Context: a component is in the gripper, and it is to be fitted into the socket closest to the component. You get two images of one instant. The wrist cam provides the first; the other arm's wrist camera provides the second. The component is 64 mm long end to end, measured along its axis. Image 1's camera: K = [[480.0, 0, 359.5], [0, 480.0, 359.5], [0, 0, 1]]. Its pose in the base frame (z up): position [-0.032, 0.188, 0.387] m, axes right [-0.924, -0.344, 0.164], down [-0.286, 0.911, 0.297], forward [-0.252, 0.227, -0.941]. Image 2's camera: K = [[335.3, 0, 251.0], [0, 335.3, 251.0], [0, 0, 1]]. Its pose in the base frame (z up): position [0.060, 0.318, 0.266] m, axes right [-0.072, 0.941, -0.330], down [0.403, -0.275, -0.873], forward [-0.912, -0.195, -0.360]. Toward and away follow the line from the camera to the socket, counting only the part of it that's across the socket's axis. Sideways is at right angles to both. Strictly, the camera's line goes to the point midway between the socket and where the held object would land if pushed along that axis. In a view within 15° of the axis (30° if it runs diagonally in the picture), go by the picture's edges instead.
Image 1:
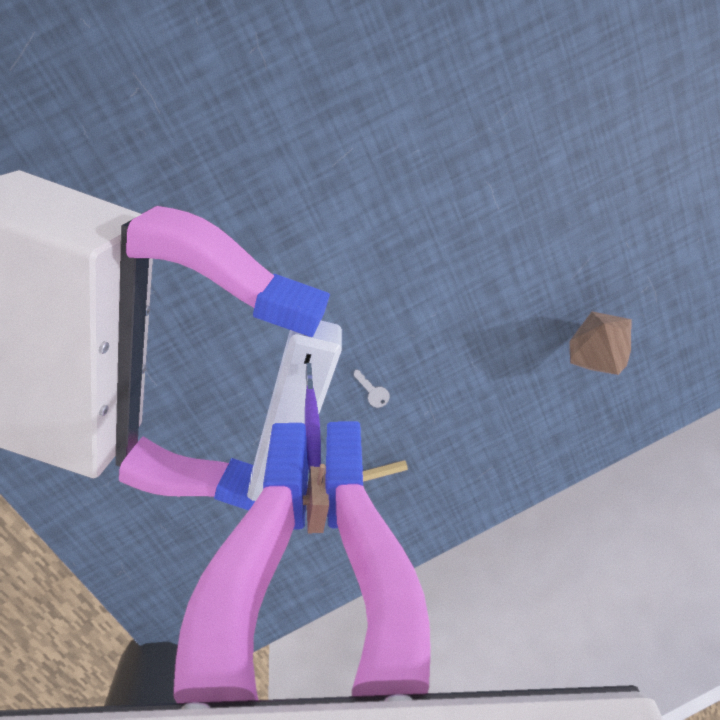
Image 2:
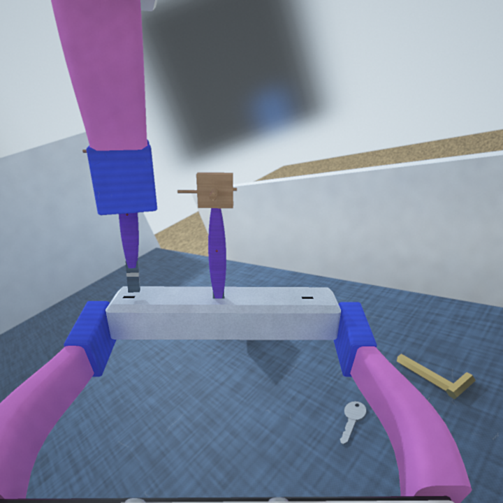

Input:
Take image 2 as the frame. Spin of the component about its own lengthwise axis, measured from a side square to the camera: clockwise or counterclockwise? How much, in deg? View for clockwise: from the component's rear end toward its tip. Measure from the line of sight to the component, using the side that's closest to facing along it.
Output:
Can't tell exactly from this view: somewhere between 41.0° clockwise and 2.0° clockwise. I'd look again from closer, or from another side.
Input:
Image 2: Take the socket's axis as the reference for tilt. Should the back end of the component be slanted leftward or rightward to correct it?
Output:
It should be slanted leftward.
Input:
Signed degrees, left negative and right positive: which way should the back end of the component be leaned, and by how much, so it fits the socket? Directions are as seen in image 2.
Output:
-3.5°
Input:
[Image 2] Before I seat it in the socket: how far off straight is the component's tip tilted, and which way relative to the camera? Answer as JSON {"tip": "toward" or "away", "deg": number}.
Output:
{"tip": "toward", "deg": 4.8}
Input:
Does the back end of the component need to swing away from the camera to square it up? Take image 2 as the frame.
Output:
No
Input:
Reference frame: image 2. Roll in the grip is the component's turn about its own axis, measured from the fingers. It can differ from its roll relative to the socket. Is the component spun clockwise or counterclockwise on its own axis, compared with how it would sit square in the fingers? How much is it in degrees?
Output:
clockwise, 9.1°
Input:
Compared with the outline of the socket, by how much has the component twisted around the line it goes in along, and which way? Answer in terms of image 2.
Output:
Anticlockwise, 8.1°.
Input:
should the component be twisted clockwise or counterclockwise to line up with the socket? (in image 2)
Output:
clockwise
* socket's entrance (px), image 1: (307, 359)
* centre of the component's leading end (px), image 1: (308, 367)
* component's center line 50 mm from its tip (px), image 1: (315, 476)
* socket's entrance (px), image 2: (128, 297)
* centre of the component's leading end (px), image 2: (134, 291)
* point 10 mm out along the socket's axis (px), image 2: (125, 276)
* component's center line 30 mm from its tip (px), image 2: (129, 223)
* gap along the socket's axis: 2.1 mm
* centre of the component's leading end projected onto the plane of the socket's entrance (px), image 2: (134, 295)
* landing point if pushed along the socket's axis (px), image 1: (308, 364)
